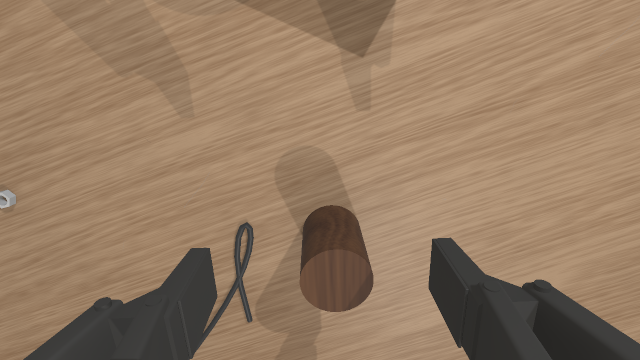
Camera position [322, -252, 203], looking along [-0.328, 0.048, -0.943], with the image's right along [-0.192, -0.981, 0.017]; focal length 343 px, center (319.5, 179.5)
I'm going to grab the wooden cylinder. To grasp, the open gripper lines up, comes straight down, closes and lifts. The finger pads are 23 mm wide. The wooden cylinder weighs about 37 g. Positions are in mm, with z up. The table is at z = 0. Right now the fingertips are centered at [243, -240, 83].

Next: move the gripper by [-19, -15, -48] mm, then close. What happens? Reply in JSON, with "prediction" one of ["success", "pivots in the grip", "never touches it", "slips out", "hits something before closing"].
{"prediction": "success"}

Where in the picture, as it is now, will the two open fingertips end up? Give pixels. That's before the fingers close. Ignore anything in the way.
[274, 246] and [433, 240]

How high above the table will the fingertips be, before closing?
36 mm

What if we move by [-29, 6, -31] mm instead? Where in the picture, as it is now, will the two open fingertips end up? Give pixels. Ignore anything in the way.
[235, 286] and [403, 279]

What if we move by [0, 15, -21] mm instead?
[195, 251] and [383, 243]

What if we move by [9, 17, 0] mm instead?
[165, 260] and [385, 251]
